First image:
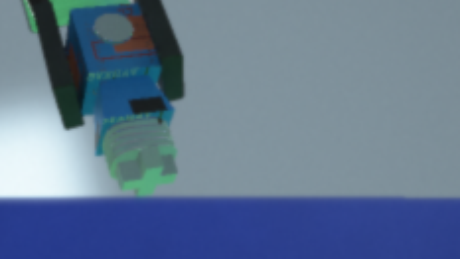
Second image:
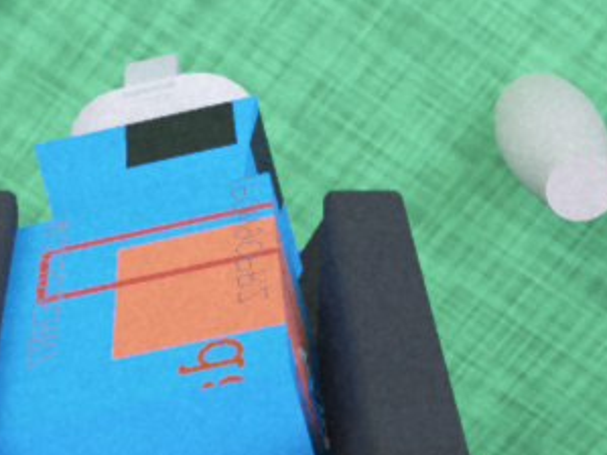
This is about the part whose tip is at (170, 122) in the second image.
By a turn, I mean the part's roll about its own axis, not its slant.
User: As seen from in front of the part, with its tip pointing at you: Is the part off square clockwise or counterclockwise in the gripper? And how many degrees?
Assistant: clockwise, 14°
